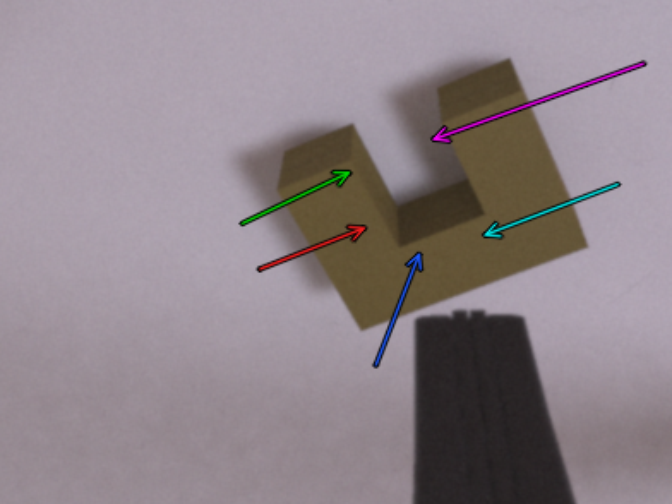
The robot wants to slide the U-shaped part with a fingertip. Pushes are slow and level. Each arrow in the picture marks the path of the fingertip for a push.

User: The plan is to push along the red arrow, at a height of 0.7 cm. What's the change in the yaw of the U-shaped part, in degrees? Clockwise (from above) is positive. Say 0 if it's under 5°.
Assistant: 0
